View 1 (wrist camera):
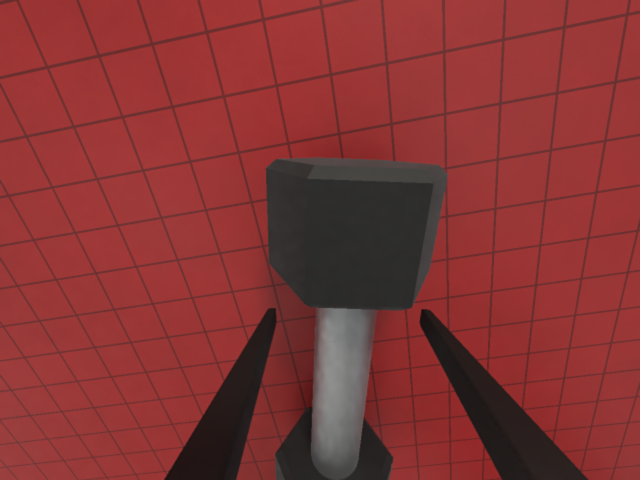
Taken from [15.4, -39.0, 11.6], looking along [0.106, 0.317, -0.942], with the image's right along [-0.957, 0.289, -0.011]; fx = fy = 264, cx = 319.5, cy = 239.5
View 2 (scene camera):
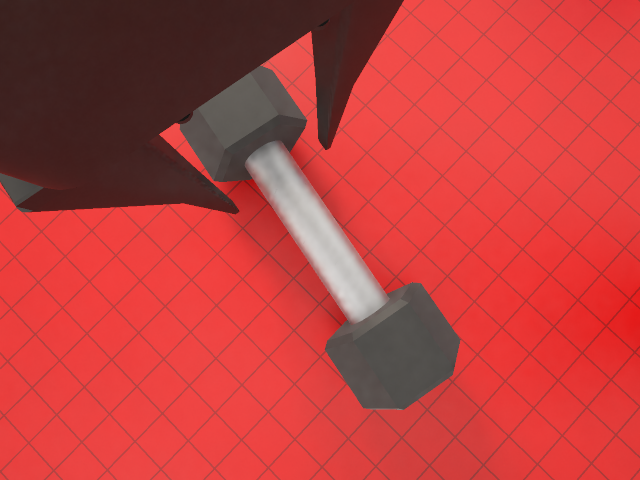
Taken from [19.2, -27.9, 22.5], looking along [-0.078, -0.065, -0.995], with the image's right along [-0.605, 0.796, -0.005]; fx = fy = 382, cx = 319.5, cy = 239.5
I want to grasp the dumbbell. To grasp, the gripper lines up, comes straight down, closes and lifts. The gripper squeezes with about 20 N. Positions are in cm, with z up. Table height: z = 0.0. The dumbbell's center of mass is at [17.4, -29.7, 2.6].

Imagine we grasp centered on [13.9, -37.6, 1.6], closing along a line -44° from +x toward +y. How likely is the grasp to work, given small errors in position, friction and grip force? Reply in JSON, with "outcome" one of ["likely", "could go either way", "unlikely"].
{"outcome": "unlikely"}
